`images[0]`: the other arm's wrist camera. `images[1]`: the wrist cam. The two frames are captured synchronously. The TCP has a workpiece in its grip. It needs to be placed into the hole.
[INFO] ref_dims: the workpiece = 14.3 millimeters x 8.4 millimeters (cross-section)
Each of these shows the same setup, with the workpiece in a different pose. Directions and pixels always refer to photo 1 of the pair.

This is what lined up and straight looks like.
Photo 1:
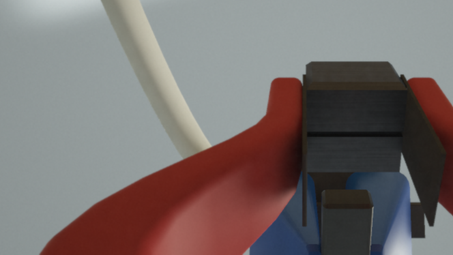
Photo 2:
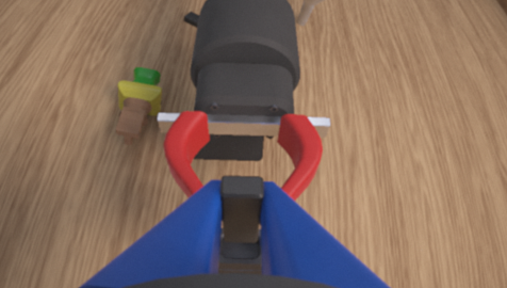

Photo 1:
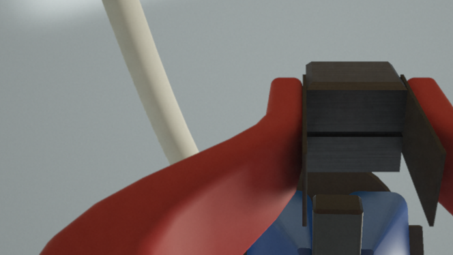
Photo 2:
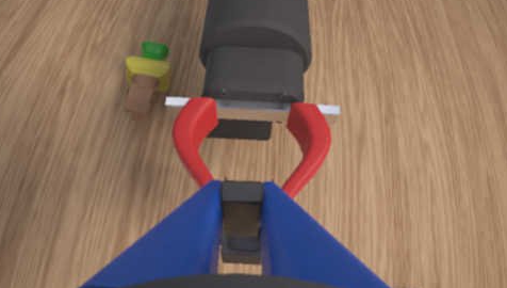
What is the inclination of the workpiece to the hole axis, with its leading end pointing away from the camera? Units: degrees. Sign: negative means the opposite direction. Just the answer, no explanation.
0
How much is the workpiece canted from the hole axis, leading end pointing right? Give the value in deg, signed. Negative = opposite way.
0
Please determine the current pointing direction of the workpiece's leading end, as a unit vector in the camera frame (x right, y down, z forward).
[0.00, -0.94, -0.35]

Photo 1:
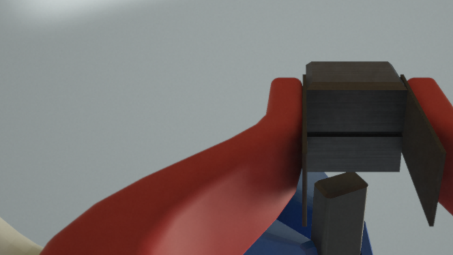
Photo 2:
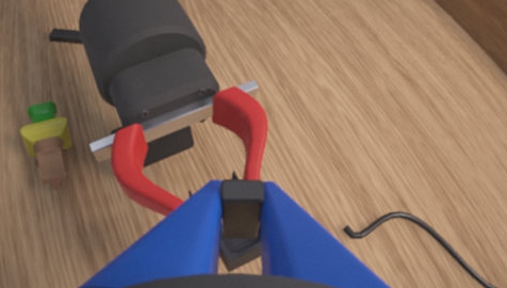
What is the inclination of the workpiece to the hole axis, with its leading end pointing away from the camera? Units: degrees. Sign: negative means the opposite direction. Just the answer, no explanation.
0
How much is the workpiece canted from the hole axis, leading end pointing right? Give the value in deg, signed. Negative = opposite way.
2
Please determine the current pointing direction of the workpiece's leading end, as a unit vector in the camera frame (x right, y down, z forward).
[0.04, -0.94, -0.34]

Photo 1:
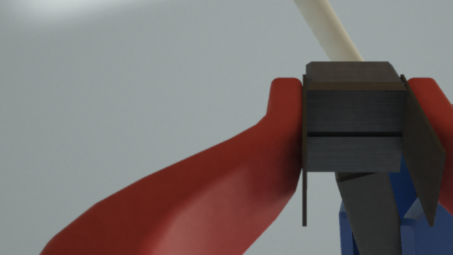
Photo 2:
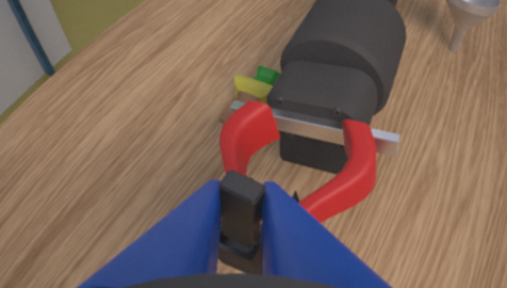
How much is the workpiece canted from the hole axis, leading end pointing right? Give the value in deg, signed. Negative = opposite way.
-17
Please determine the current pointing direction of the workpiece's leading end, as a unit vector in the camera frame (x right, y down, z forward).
[-0.29, -0.90, -0.31]

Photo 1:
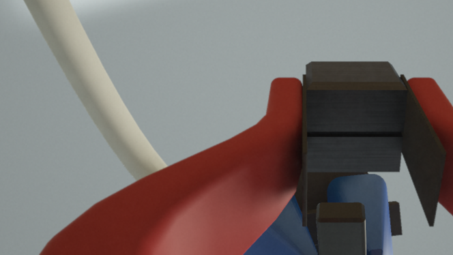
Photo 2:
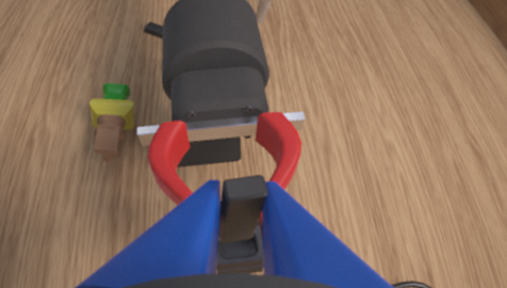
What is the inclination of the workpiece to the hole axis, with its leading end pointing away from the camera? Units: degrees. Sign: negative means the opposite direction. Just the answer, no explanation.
-3
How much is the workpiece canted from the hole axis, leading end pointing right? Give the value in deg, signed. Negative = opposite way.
-4
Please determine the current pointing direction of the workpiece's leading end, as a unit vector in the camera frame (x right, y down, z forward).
[-0.08, -0.92, -0.38]

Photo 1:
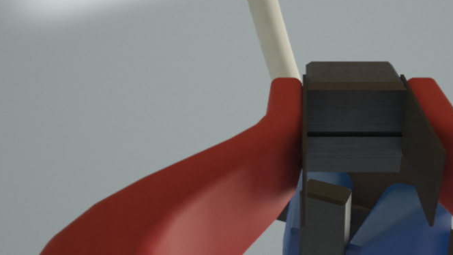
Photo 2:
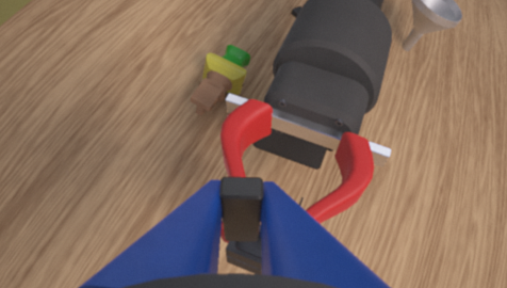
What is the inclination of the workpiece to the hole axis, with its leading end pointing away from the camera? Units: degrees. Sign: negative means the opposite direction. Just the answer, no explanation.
0
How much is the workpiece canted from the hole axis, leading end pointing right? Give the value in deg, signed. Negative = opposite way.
0
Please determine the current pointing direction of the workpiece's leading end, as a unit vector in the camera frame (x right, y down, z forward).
[0.00, -0.94, -0.35]
